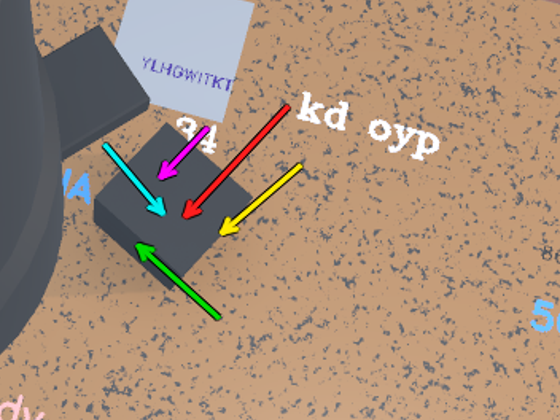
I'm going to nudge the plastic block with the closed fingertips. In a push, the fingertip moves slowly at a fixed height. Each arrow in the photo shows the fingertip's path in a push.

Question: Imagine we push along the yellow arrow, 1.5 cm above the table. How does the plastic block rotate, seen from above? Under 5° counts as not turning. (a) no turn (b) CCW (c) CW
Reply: c
